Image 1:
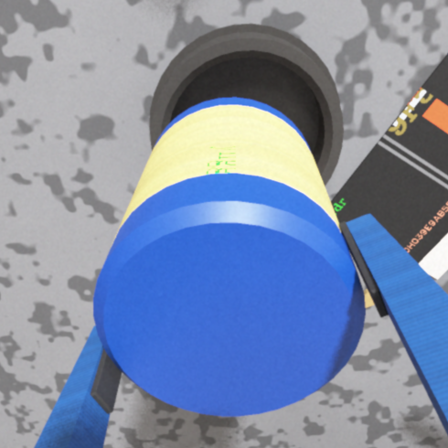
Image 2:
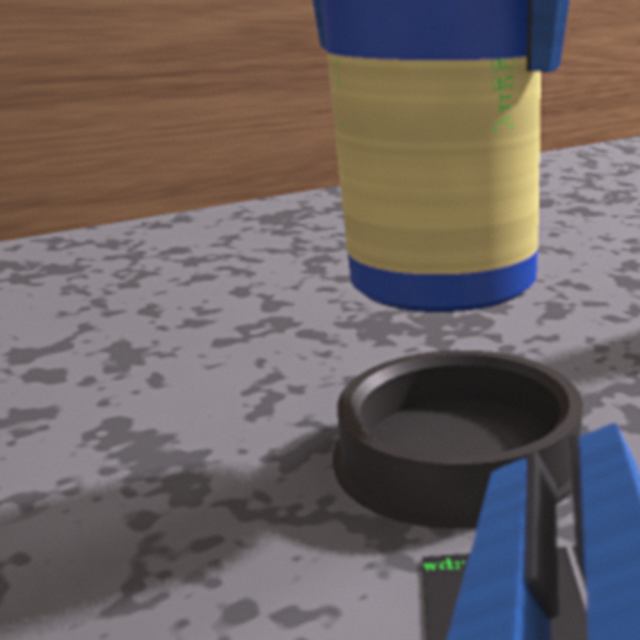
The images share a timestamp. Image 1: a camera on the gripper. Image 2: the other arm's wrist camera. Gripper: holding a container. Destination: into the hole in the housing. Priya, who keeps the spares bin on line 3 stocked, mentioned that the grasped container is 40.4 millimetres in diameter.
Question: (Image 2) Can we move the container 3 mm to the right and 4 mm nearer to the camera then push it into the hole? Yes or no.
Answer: Yes. It's already straight, so go ahead.
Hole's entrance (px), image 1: x=246, y=143
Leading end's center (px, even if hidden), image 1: x=230, y=179
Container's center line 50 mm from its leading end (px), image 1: x=228, y=301
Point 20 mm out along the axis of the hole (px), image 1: x=249, y=167
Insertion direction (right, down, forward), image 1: [0.02, -0.53, 0.85]
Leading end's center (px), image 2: x=444, y=283
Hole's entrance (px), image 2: x=461, y=399
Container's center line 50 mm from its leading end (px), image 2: x=433, y=28
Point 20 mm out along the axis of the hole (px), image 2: x=460, y=318
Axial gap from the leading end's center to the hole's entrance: 27 mm
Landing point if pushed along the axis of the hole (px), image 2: x=447, y=392
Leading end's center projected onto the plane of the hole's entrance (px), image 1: x=229, y=145
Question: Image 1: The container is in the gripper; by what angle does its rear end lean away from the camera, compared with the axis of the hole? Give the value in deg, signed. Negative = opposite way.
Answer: 0
